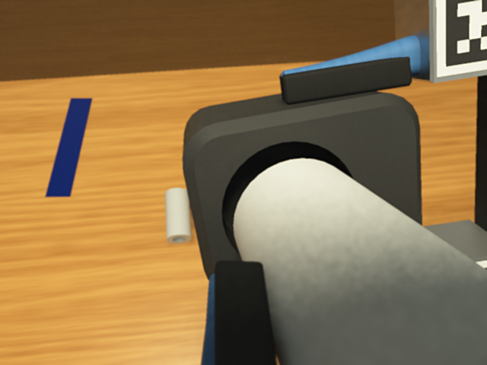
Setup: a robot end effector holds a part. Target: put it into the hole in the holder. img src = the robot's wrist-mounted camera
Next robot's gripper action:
Swing the part's back end 2.5 deg left, pivoting on its tip. Then slide it straight in.
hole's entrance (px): (291, 209)
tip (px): (297, 221)
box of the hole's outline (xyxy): [221, 141, 357, 271]
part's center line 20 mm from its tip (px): (344, 282)
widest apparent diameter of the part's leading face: 130 px
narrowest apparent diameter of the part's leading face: 114 px
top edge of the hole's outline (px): (293, 141)
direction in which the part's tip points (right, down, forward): [-0.18, -0.30, 0.94]
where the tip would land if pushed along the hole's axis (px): (291, 213)
